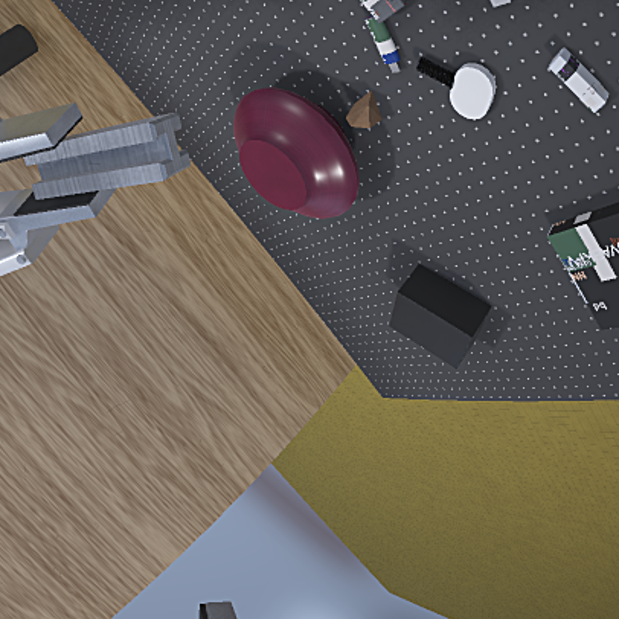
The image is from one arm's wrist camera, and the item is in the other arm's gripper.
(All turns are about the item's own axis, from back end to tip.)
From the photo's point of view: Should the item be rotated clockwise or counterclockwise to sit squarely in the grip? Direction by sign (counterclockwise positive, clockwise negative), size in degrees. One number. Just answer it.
20

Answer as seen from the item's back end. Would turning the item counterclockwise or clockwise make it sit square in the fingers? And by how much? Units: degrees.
clockwise, 20 deg
